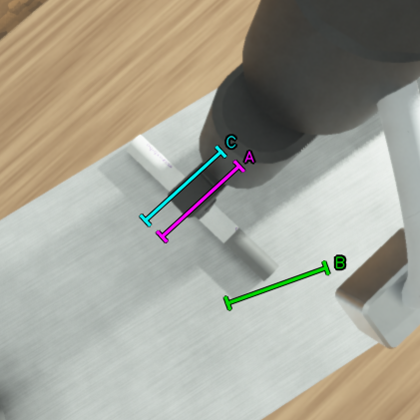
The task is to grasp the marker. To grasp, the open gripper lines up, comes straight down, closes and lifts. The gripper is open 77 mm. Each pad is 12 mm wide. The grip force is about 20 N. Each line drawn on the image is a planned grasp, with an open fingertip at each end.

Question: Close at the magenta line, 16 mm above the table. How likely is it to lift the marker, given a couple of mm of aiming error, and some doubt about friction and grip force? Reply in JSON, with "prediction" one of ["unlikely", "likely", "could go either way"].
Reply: {"prediction": "unlikely"}
